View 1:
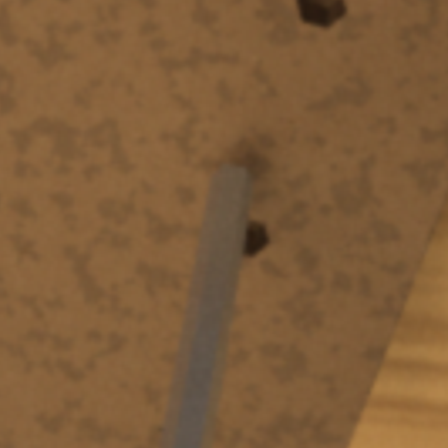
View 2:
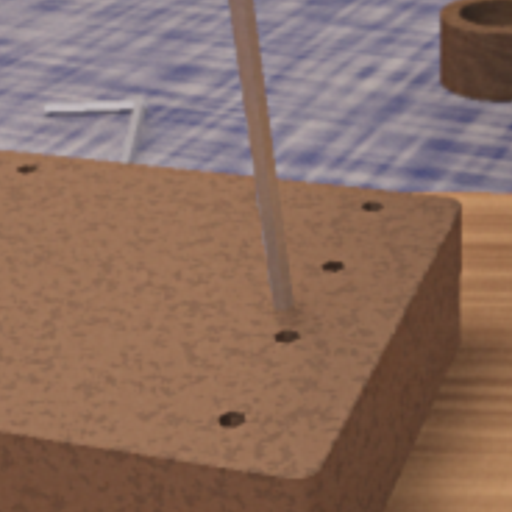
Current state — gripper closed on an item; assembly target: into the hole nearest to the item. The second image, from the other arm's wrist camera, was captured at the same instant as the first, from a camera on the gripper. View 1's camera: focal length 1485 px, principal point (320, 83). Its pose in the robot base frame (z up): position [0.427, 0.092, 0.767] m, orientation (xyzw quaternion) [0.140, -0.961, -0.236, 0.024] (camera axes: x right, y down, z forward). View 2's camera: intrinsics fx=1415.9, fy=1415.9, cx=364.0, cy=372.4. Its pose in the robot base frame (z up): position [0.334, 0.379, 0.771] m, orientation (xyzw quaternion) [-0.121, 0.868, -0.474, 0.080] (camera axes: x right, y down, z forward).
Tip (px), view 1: (232, 178)
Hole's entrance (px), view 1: (246, 237)
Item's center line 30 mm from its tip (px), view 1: (191, 413)
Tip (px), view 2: (283, 304)
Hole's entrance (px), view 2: (286, 336)
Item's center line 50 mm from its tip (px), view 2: (249, 62)
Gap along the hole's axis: 0.18 cm
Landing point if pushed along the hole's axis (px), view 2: (283, 313)
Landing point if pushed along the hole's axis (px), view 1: (234, 168)
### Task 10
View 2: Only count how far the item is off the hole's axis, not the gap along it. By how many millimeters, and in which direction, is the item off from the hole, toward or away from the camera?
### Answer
8.2 mm away from the camera
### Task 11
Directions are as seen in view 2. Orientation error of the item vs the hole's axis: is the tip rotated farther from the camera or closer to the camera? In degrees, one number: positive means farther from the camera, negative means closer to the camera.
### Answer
9
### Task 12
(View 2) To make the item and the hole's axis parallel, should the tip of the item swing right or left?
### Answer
Left
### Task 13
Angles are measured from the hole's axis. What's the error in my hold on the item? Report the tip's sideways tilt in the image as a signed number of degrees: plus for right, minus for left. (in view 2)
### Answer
3°
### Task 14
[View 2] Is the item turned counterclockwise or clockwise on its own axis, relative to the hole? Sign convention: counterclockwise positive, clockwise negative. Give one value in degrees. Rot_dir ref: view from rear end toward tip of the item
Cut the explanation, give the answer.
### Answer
3
